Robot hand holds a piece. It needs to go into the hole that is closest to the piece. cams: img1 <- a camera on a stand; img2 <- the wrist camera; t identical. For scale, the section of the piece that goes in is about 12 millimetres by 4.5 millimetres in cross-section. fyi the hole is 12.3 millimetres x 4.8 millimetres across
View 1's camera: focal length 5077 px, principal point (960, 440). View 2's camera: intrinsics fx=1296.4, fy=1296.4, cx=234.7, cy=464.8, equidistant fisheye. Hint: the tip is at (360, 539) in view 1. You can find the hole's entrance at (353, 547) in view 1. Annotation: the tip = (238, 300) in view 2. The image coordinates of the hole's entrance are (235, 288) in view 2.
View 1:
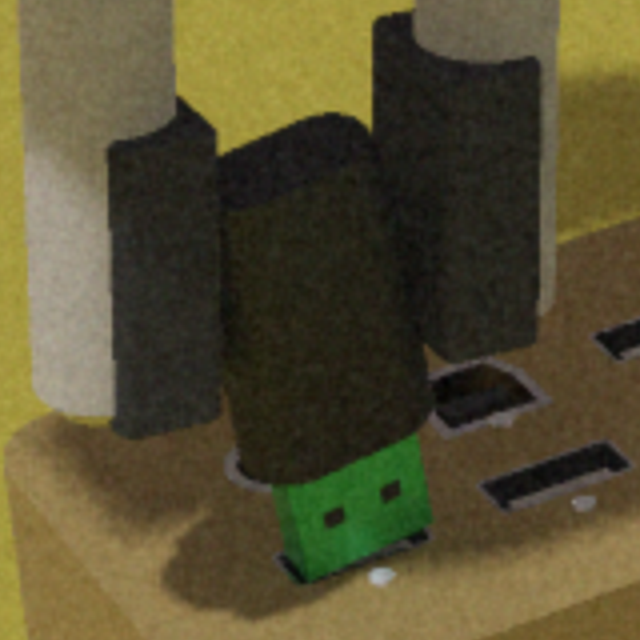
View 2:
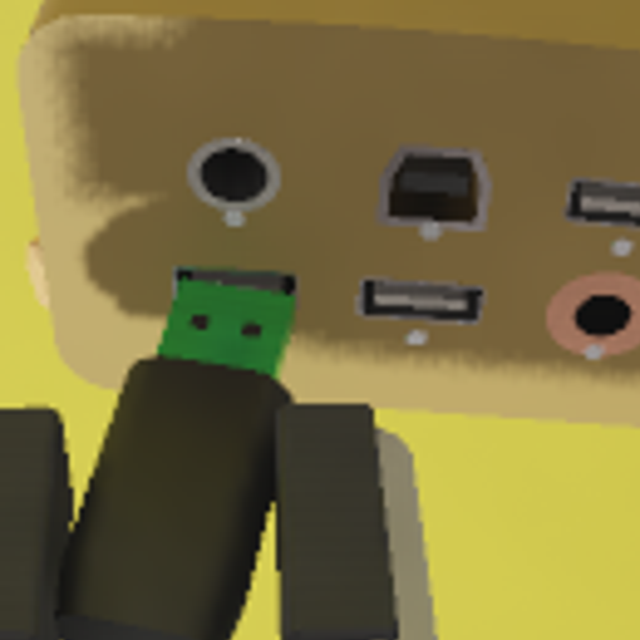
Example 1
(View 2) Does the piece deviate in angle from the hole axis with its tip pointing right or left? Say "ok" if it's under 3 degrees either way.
Right
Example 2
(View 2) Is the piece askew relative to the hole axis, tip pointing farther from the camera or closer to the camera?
Closer
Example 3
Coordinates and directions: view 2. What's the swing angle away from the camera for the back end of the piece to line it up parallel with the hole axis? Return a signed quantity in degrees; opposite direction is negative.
-5
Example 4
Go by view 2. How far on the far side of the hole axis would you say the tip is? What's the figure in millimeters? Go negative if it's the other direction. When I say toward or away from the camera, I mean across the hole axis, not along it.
0.5
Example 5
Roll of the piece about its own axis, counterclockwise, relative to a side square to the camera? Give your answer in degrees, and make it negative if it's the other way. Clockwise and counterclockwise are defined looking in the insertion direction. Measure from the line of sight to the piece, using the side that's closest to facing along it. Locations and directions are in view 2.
12
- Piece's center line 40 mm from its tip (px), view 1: (282, 169)
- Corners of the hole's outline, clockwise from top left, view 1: (275, 556), (405, 511), (431, 538), (300, 585)
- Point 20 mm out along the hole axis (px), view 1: (335, 349)
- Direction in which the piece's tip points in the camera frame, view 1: [0.07, 0.74, 0.67]
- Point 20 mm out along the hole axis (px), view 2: (214, 434)
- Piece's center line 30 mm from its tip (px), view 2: (165, 541)
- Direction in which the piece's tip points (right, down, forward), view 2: [0.22, -0.80, 0.56]
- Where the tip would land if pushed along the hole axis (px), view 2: (239, 293)
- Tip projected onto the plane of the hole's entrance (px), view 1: (361, 549)
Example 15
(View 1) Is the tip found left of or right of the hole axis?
Right
